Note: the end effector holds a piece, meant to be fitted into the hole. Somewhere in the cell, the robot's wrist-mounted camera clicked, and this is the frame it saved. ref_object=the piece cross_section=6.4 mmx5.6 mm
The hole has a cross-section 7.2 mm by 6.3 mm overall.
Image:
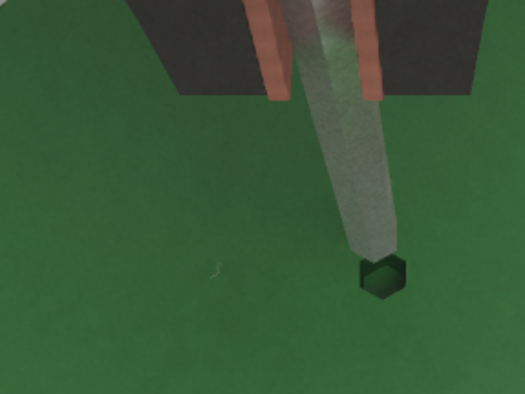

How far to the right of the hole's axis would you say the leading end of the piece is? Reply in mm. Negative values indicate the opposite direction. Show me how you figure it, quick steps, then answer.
Leading end at (374, 238), hole at (382, 274)
Gap along the axis ≈ 15.7 mm
Pushed straight in, it lands at (382, 275)
Its miss has a component of 0.5 px left
Scale that way ≈ 7.4 px/mm
Offset = 0.5 / 7.4 = 0.1 mm
Answer: -0.1
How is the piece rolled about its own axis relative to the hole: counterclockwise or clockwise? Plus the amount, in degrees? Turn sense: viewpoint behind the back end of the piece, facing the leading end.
0°
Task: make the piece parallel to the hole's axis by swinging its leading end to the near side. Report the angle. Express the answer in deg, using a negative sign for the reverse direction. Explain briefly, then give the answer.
If it were straight, the piece would be seen about 19° from end-on
It's seen about 19° from end-on
Its back end leans 19 - 19 = 0°
Answer: 0
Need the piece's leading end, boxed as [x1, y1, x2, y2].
[351, 215, 397, 262]
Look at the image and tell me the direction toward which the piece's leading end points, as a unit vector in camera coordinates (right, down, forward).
[0.00, 0.21, 0.98]
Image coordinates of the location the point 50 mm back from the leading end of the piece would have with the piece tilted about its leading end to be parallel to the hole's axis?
(331, 42)
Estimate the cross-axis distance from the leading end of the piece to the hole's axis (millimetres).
0.2 mm
